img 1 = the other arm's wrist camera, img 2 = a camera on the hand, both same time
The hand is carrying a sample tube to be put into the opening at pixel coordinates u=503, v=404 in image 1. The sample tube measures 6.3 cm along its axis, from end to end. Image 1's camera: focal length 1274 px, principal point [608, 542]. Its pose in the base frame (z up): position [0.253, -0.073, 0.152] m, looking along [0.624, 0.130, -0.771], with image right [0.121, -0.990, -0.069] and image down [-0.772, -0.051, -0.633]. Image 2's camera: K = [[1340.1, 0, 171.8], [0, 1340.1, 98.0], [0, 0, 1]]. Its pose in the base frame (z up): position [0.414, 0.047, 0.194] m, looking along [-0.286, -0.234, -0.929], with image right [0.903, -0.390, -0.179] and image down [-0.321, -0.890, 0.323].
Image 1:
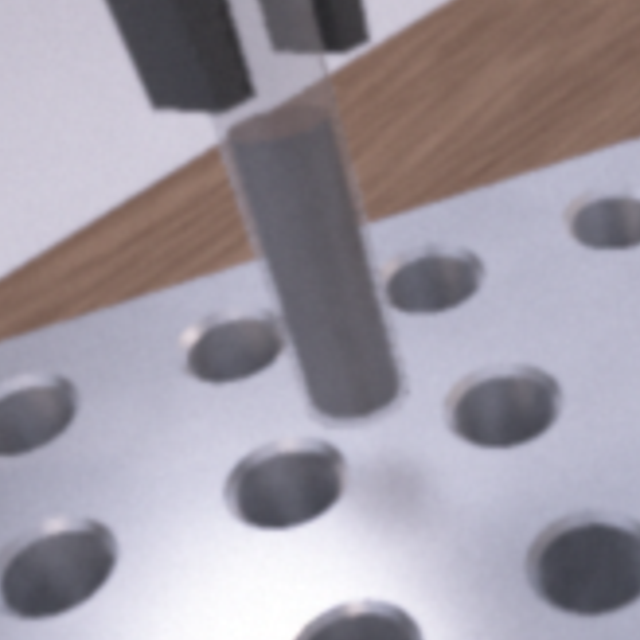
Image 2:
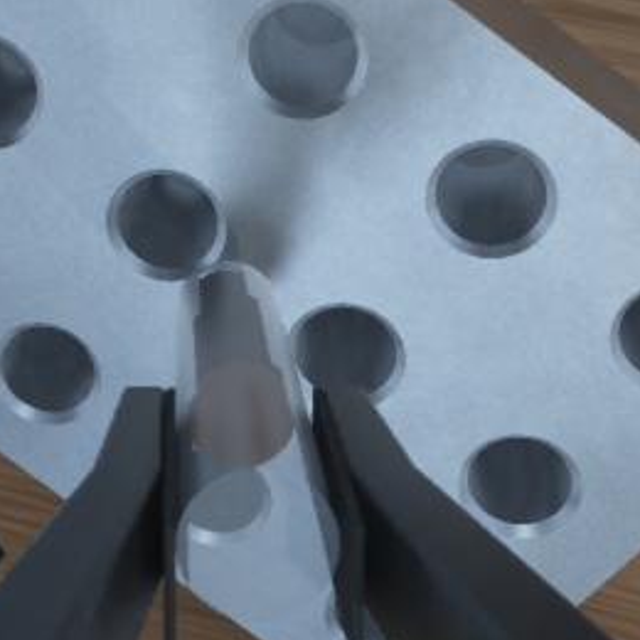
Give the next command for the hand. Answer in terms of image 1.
Tilt the sample tube's tail end 14.7° to the near side, pivoting on its tip. Move the sample tube 18.0 mm right and 3.2 mm to the far side. Then guide it straight in.
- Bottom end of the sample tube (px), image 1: [359, 403]
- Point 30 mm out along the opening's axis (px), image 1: [468, 219]
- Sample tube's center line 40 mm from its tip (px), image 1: [266, 82]
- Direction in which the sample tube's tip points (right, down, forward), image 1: [0.14, 0.80, 0.59]
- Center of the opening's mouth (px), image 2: [344, 357]
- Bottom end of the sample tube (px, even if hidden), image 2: [226, 309]
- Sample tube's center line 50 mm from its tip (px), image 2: [248, 476]
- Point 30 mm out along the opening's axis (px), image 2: [328, 489]
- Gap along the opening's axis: 8.8 mm
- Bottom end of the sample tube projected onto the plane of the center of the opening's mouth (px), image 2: [235, 278]
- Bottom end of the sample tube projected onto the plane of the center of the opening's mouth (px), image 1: [374, 451]
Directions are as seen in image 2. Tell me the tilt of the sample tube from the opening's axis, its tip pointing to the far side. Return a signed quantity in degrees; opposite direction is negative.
+12.1
